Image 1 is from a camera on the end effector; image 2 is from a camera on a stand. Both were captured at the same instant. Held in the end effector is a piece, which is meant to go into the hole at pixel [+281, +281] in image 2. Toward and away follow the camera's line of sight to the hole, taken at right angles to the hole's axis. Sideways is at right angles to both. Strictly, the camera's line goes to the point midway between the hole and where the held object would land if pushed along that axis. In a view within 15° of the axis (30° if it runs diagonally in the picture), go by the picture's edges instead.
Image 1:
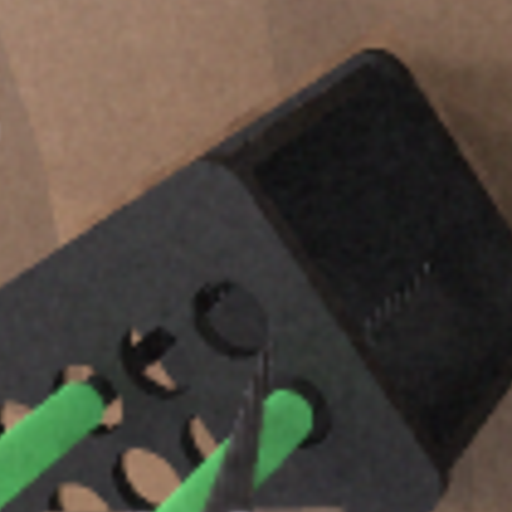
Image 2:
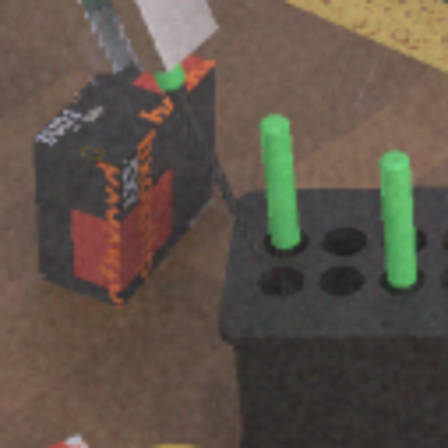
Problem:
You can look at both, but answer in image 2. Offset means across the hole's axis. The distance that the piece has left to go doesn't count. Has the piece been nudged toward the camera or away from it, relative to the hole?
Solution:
Away from it

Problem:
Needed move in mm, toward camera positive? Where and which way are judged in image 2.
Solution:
6 mm

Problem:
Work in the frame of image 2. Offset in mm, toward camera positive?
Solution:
-6 mm

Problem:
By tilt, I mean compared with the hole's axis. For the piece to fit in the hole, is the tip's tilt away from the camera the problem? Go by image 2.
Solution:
No

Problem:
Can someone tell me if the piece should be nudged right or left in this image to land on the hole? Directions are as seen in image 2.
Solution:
It should be nudged right.

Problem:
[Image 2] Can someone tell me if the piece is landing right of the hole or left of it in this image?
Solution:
It's landing left of it.

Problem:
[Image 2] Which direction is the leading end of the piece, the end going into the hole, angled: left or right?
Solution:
right

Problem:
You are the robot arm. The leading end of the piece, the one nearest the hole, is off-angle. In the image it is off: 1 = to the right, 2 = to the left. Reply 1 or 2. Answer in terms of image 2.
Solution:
1
